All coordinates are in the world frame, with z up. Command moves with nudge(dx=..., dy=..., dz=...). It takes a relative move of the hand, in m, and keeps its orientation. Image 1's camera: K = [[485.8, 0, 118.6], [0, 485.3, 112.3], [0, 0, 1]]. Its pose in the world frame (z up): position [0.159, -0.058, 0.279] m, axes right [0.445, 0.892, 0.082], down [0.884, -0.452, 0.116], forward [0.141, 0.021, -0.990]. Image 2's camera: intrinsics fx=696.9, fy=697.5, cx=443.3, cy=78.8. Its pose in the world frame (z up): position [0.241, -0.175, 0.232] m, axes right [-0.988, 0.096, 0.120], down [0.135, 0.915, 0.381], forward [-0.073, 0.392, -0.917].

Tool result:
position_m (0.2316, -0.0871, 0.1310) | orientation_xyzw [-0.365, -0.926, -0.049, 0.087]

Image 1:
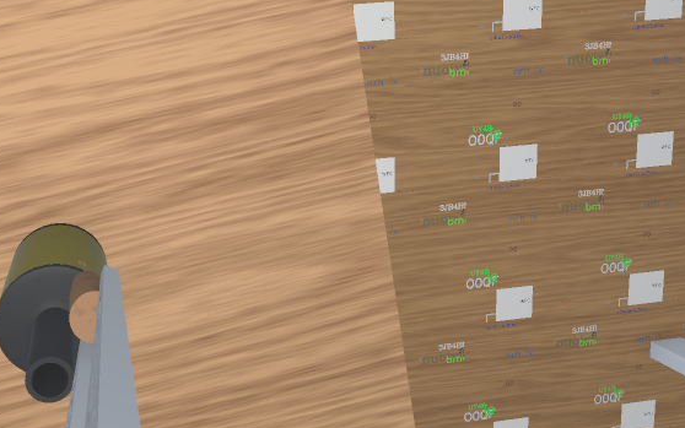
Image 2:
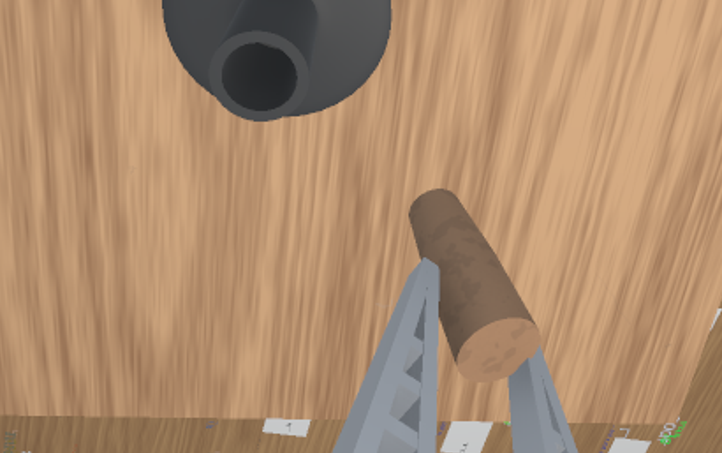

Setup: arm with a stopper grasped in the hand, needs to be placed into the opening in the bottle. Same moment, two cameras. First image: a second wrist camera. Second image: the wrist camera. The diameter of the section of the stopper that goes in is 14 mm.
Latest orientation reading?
[-0.365, -0.926, -0.049, 0.087]
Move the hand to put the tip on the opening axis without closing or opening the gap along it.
nudge(dx=0.0308, dy=-0.0318, dz=0.0000)
